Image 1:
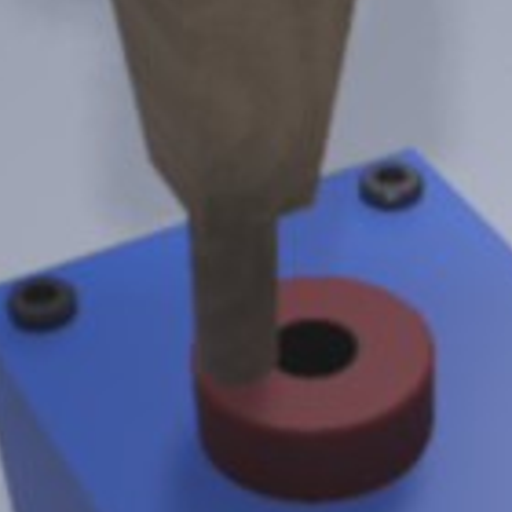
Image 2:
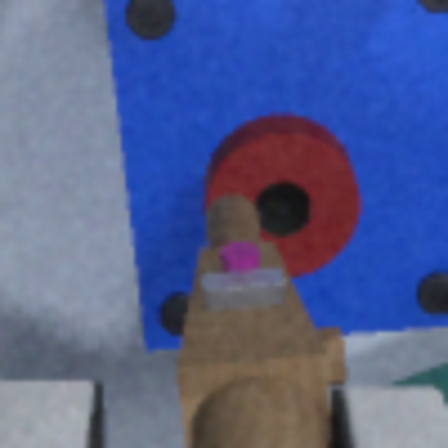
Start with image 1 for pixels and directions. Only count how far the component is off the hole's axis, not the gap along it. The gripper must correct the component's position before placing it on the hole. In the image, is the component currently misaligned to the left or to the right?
To the left

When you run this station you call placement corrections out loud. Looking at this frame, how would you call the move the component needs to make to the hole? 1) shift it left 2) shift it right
2

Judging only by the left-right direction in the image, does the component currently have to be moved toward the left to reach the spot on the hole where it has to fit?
No

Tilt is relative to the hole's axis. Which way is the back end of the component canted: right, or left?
It's canted right.

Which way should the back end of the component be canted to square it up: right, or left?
It should be canted left.

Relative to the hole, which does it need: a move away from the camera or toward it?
away

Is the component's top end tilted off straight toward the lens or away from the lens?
Toward the lens, 3 degrees.

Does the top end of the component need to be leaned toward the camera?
No

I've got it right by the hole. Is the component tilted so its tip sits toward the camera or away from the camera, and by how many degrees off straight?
Tip away from the camera, 3°
